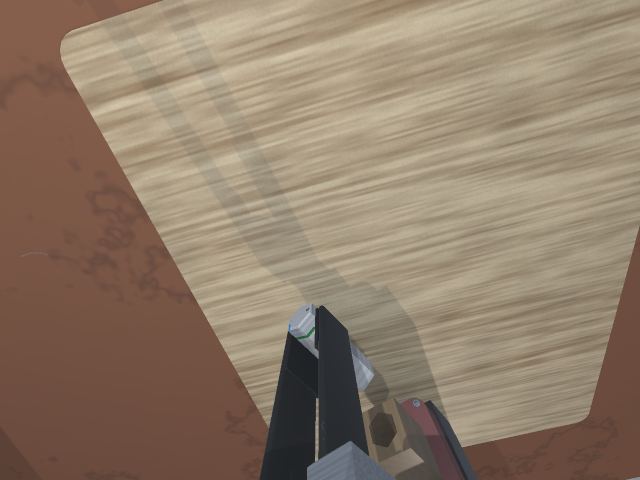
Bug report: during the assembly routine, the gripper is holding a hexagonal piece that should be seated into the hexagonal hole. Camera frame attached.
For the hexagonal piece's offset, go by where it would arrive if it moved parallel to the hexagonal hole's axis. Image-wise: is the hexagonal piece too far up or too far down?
Too far up

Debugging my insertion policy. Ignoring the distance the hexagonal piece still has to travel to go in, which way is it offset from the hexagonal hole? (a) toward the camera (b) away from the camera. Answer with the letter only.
b

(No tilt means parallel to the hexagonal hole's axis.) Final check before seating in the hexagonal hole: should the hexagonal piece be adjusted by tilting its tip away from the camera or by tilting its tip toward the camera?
It should be adjusted by tilting its tip 7° away from the camera.

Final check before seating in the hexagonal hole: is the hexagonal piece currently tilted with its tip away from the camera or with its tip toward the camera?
It is tilted with its tip 7° toward the camera.
